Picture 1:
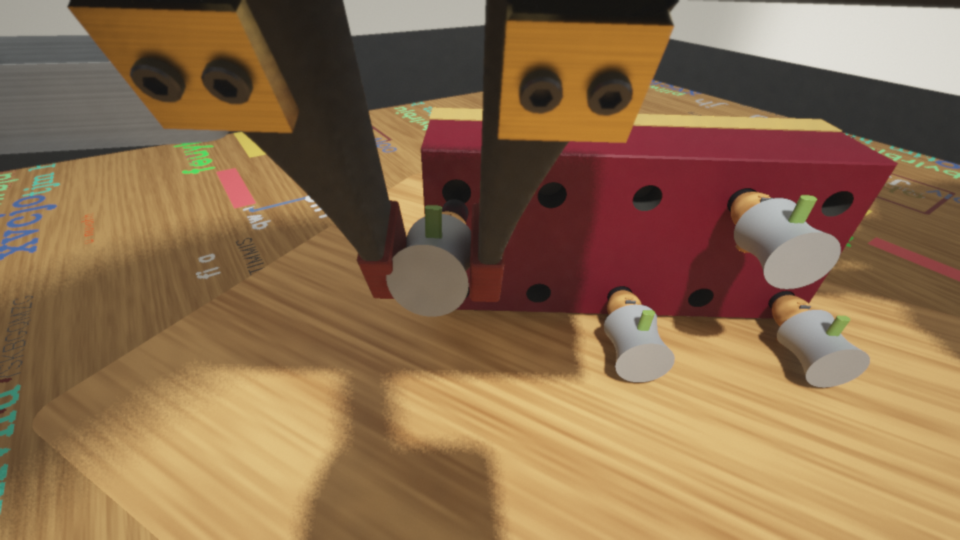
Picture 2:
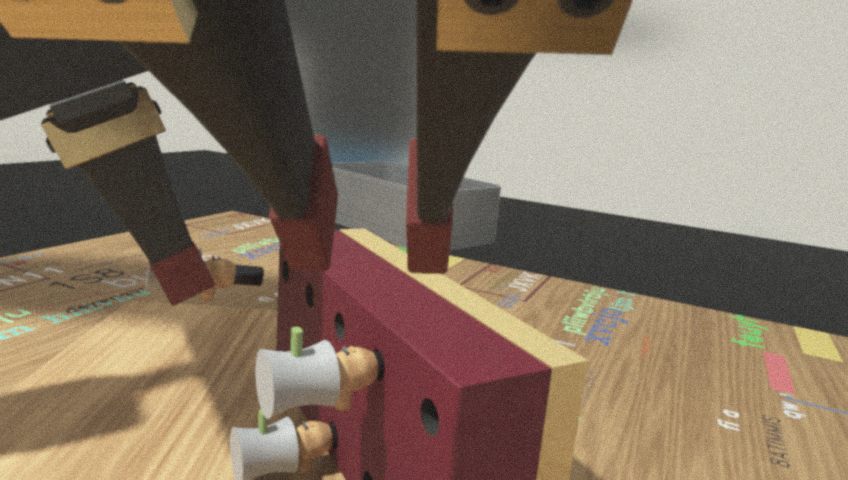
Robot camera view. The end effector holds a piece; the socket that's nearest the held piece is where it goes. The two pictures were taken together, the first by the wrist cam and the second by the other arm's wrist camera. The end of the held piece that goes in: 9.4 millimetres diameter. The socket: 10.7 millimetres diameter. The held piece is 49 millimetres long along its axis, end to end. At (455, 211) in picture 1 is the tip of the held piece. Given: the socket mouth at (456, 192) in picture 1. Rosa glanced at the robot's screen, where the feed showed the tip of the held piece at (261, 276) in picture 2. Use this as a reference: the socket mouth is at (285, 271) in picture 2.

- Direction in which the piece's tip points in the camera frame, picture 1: [0.10, -0.48, 0.87]
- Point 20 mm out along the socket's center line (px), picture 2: (243, 274)
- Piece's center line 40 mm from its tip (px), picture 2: (169, 268)
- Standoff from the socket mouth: 11.5 mm
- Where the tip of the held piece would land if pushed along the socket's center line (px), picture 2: (285, 274)
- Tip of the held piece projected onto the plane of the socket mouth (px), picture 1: (457, 196)
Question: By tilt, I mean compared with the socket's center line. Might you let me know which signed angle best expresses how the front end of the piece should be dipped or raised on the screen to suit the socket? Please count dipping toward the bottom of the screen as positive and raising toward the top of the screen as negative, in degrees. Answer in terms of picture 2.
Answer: -9°
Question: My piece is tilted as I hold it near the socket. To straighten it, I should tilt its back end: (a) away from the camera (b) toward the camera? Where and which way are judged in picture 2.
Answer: b
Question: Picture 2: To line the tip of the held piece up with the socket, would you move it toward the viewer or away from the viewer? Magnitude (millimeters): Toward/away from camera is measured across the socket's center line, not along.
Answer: Toward, 0.3 mm
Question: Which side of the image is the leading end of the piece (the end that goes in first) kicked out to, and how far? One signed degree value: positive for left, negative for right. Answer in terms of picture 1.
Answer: -6°
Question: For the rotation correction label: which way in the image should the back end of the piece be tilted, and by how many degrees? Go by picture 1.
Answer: Right, 6°
